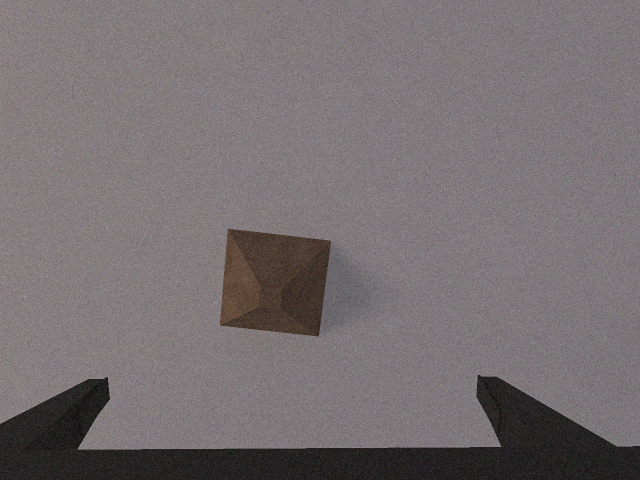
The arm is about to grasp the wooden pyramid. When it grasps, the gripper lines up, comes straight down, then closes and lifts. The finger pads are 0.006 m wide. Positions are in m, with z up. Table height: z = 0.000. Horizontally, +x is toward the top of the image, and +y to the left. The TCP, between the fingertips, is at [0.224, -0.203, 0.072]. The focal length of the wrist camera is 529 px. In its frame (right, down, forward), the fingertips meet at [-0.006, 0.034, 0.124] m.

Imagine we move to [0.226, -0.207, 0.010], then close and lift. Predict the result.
It slips out of the fingers as they lift.

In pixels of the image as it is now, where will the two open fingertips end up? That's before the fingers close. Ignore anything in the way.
[189, 293] and [436, 291]

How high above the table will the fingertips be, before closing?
0.010 m

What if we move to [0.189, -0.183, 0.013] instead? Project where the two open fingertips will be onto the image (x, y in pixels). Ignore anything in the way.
[125, 394] and [365, 392]

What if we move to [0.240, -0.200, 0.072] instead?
[89, 321] and [468, 318]
